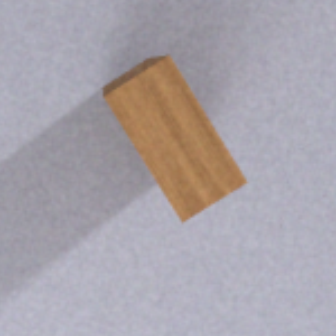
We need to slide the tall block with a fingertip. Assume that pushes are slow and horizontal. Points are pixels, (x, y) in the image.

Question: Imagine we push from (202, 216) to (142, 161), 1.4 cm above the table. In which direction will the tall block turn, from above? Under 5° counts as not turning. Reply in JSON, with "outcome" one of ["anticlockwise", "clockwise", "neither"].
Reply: {"outcome": "clockwise"}
